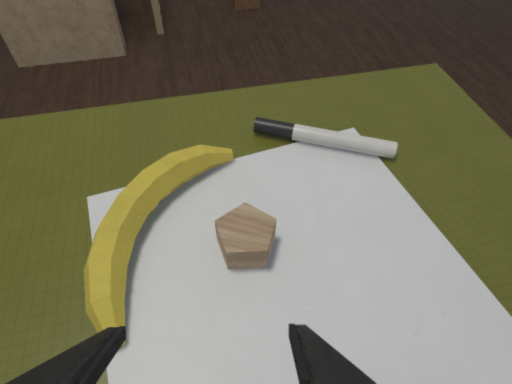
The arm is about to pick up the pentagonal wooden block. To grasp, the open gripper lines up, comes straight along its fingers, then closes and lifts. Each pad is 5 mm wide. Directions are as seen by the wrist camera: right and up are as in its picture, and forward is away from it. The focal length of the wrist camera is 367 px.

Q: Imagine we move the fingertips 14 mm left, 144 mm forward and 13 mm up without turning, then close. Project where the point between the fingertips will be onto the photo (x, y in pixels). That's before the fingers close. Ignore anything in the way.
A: [214, 241]

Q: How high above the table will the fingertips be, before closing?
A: 17 mm

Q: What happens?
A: A finger hits the pentagonal wooden block on the way in.
